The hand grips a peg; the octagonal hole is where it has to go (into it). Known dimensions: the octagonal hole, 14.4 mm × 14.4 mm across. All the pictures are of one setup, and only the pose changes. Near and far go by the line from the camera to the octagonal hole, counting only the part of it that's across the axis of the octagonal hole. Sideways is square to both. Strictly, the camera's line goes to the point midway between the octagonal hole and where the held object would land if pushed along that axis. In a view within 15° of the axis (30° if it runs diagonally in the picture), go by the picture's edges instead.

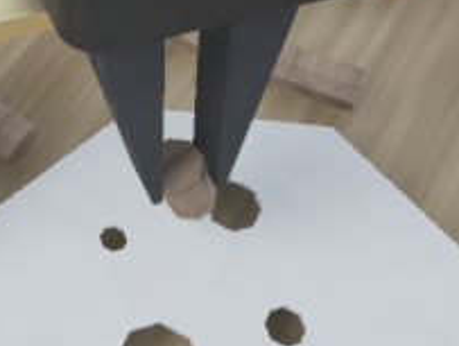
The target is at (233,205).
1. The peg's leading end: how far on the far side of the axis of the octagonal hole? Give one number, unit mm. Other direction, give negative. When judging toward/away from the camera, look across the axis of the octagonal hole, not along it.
-8.4
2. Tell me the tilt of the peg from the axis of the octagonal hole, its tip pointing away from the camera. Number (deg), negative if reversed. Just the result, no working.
14
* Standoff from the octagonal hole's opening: 11.2 mm

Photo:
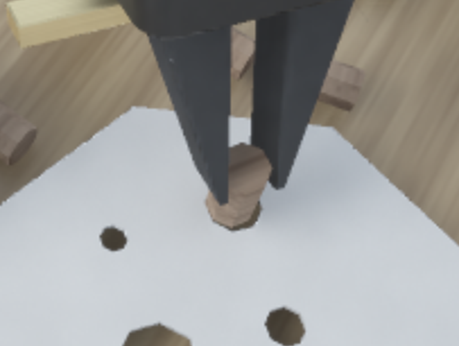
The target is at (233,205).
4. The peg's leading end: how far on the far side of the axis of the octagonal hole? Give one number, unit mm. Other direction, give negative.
-1.1
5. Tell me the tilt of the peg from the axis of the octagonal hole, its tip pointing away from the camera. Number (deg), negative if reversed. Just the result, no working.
6
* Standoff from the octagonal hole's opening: 2.3 mm
